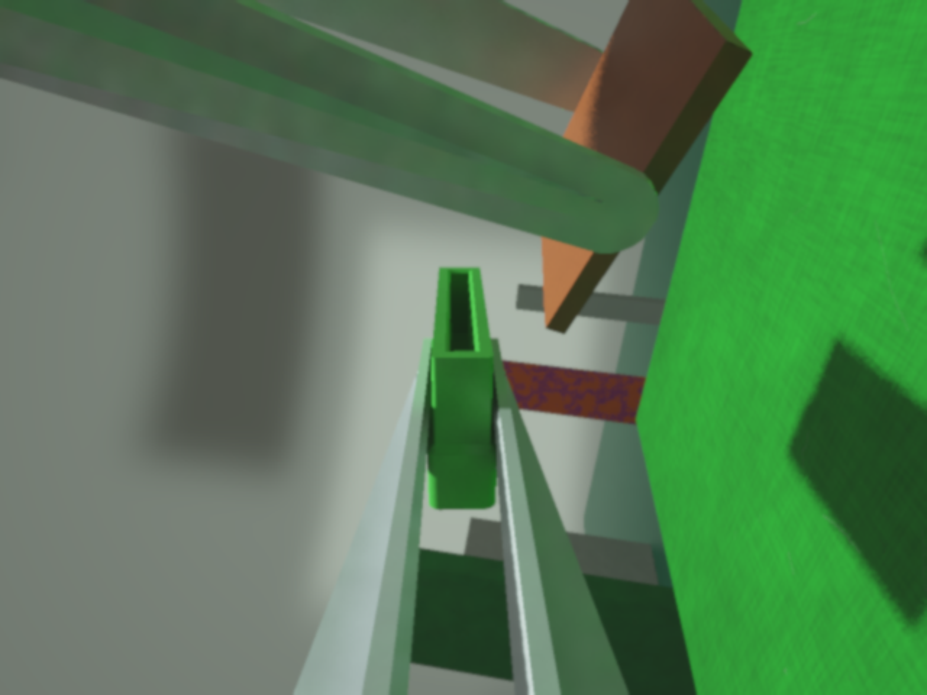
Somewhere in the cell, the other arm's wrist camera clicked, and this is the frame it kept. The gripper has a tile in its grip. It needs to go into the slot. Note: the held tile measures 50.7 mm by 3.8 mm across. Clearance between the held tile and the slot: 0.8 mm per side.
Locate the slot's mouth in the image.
(460, 302)

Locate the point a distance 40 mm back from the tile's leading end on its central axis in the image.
(657, 53)

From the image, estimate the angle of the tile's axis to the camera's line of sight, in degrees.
60 deg

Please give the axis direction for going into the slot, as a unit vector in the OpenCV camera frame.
[-0.01, 0.90, 0.43]

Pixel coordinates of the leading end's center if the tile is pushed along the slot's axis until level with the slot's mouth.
(544, 321)

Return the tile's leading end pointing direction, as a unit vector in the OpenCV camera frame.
[-0.33, 0.65, 0.69]

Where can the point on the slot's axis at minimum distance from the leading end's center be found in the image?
(460, 235)

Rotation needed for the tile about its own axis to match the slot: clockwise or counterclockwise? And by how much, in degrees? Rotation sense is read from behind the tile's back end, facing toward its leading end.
Counterclockwise, 2 deg

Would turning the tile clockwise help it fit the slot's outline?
No.

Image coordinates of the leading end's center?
(549, 249)

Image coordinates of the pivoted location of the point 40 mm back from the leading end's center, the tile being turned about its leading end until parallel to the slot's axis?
(565, 28)

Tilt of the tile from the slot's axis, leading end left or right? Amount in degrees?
Left, 20 deg

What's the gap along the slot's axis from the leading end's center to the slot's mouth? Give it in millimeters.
16.3 mm

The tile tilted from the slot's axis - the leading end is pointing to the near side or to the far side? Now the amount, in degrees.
Far side, 20 deg

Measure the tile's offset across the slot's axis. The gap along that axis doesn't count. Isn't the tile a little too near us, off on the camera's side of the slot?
Yes

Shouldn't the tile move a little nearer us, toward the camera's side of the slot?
No

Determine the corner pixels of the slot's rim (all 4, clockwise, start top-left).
(450, 270), (468, 270), (475, 349), (448, 350)

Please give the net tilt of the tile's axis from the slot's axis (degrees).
28 deg
